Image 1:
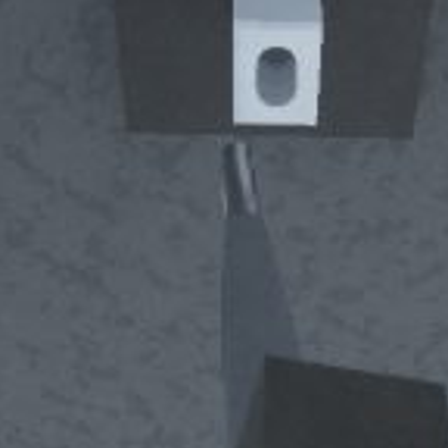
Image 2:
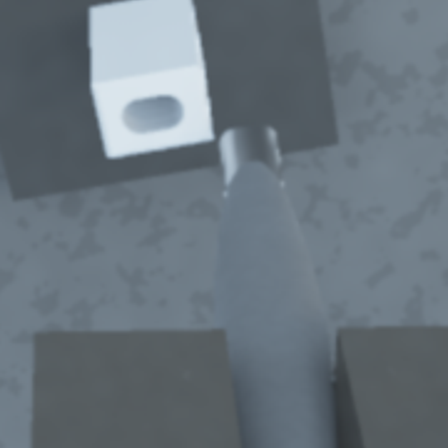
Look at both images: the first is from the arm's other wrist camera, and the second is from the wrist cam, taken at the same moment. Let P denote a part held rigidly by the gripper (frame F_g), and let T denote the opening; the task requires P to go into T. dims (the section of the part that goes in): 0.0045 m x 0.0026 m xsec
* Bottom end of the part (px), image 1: x=236, y=165
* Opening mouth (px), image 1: x=276, y=77
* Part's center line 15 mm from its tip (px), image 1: x=250, y=284
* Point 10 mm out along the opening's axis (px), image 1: x=278, y=153
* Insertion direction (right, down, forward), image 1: [-0.02, -0.78, 0.62]
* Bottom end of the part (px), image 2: x=248, y=140
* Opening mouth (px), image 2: x=152, y=114
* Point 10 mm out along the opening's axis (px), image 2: x=157, y=176
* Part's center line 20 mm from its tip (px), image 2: x=262, y=258
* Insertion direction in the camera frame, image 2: [-0.03, -0.52, 0.86]
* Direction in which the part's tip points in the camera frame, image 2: [0.00, -0.45, 0.89]
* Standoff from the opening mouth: 1.3 mm
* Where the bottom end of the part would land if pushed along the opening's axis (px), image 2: x=247, y=133
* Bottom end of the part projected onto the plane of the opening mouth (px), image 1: x=236, y=155

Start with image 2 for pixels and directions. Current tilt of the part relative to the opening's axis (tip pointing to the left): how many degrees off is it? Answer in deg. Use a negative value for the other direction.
-1

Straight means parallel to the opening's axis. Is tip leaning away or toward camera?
away

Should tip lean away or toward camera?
toward

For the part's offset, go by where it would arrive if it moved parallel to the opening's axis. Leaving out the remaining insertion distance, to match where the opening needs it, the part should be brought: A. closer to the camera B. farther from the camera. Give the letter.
A

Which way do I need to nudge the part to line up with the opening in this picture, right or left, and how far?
Left, 7.3 mm

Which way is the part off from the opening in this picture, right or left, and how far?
Right, 7.3 mm

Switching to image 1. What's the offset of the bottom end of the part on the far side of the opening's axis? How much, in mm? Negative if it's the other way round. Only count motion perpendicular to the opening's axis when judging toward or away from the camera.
7.0

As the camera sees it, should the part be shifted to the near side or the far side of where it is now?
the near side
